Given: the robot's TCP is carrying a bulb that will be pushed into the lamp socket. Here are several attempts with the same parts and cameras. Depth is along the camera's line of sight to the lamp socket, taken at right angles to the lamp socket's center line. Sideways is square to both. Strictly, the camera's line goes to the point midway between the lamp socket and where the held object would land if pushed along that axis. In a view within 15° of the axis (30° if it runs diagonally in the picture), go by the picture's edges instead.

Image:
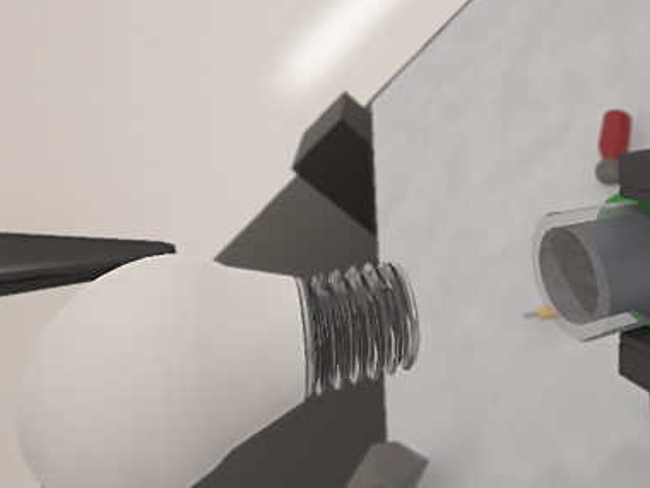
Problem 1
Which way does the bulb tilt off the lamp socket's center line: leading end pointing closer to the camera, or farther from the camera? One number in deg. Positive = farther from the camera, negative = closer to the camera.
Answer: 0
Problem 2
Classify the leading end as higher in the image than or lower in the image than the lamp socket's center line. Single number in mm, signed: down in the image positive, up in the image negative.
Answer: 0.0
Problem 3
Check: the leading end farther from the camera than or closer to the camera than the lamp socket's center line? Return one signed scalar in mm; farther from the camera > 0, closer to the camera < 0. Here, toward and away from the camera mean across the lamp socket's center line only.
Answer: 0.0
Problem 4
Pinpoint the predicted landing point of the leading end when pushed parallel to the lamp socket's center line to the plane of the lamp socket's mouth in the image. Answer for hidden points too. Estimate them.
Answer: (566, 274)

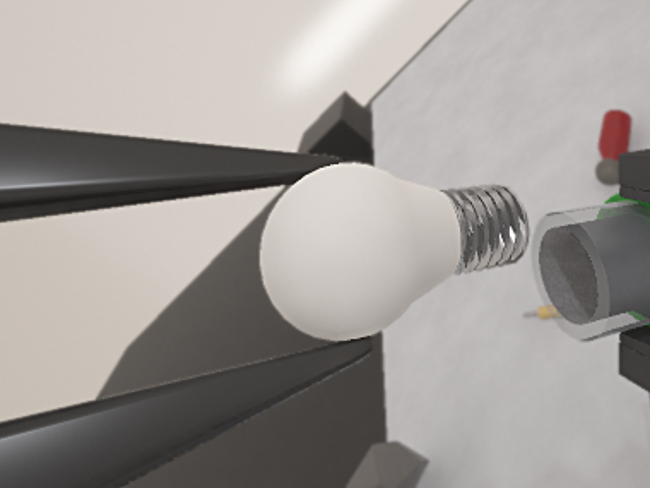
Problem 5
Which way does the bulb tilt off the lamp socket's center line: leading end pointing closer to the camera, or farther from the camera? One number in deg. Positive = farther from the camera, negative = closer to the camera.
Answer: 8
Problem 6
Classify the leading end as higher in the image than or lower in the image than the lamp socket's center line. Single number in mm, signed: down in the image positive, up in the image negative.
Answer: -9.7
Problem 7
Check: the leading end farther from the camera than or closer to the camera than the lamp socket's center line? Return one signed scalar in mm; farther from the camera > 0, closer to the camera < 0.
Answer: 8.8
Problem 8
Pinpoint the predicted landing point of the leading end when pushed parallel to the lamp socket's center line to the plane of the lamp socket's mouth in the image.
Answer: (522, 219)

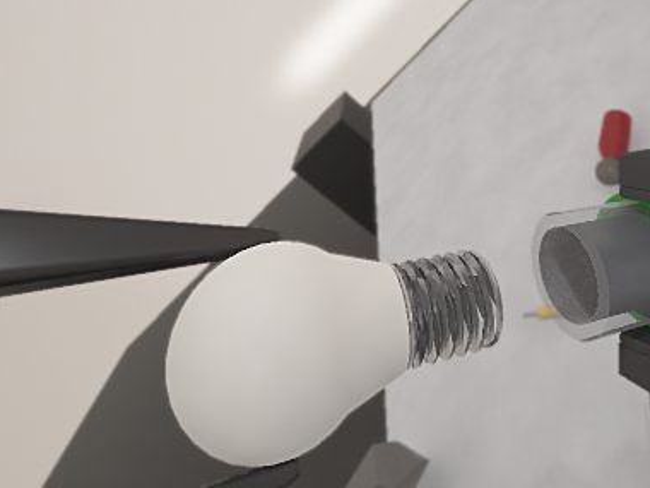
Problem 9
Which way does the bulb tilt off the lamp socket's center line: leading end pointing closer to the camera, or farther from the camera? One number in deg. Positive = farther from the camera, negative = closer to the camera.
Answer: 0
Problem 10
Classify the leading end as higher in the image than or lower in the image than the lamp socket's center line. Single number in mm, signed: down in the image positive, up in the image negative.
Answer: 0.3
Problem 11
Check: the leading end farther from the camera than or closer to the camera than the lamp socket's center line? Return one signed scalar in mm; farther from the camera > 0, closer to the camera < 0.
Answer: 1.9
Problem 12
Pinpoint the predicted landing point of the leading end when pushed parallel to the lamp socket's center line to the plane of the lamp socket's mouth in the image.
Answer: (560, 277)

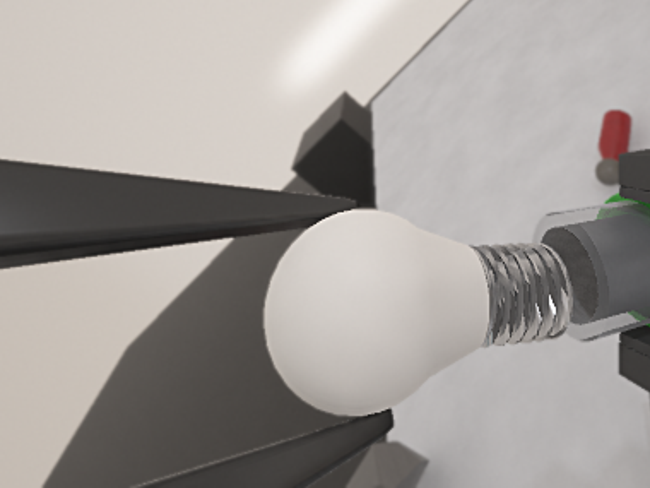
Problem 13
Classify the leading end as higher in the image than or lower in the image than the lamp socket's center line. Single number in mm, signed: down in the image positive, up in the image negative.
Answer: 1.4
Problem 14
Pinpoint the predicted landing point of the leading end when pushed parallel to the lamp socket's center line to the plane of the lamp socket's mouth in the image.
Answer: (566, 284)

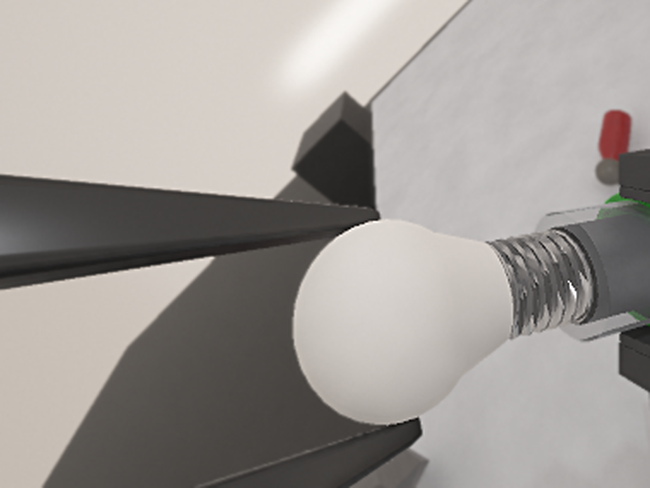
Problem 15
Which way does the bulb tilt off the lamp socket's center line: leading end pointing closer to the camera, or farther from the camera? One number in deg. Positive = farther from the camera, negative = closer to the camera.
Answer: 0
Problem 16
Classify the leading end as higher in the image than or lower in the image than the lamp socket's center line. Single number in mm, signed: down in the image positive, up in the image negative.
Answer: -0.1
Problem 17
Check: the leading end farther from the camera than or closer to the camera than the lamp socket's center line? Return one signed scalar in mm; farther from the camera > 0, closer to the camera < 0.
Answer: -0.1
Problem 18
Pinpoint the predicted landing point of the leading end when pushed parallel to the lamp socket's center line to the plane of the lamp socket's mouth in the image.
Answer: (566, 273)

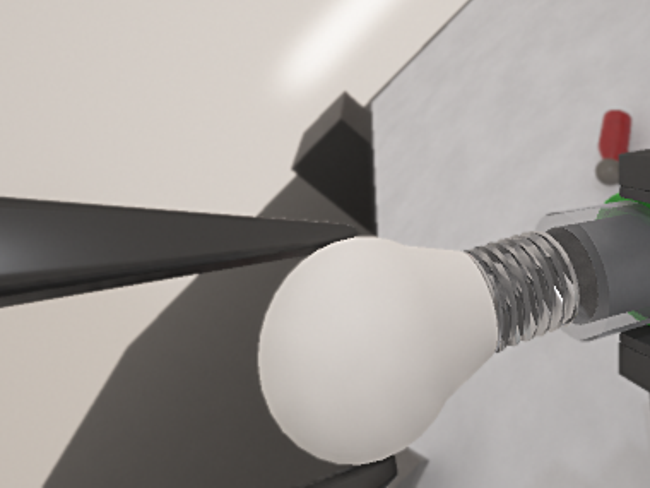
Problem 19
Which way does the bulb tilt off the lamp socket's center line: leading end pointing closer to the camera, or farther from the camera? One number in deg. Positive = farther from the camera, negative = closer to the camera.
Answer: 1
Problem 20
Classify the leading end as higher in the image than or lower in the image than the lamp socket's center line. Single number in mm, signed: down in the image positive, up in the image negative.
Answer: -0.3
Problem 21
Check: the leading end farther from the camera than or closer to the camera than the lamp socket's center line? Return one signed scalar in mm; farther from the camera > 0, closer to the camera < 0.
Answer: -2.7
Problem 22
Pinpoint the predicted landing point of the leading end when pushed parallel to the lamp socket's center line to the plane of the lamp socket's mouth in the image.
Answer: (575, 270)

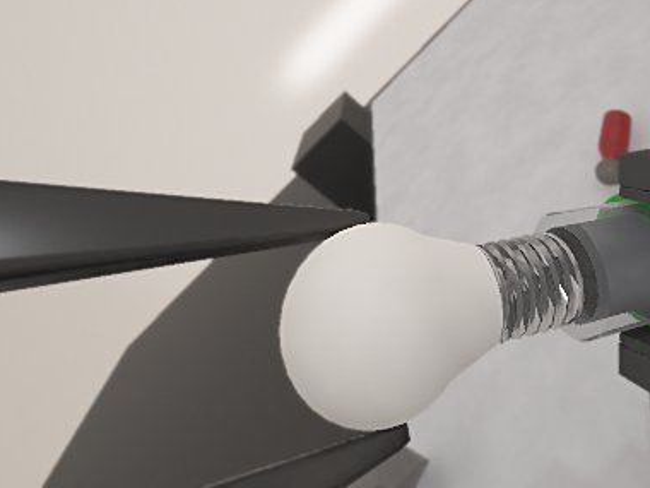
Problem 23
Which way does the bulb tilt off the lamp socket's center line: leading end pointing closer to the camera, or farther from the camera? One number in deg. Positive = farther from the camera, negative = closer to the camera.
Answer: 0
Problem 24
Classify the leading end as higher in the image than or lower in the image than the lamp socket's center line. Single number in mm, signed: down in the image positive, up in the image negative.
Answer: 0.0
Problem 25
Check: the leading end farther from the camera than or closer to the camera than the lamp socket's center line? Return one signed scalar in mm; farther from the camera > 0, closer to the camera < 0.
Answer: 0.0
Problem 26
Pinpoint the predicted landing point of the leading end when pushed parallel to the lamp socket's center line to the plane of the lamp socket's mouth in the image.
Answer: (566, 274)

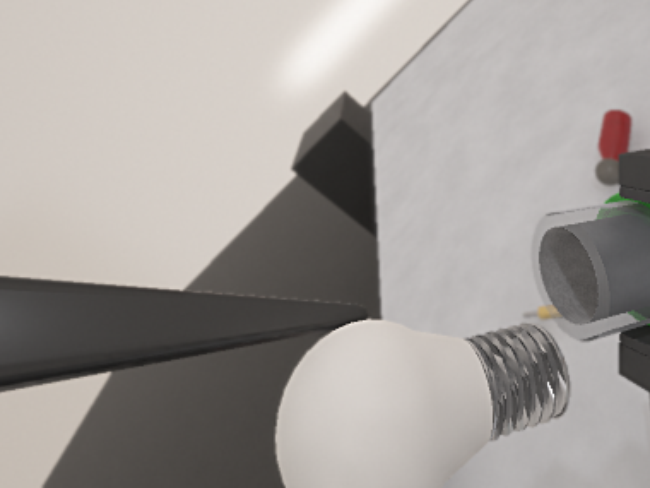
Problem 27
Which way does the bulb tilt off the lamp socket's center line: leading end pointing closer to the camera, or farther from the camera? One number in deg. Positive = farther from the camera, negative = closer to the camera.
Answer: 3
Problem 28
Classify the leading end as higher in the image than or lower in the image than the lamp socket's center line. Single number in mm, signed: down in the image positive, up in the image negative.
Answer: 11.8
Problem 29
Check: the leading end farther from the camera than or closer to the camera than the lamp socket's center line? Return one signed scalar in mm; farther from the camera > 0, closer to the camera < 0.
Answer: 10.7
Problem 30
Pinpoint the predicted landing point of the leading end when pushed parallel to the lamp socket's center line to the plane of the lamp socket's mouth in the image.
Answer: (557, 363)
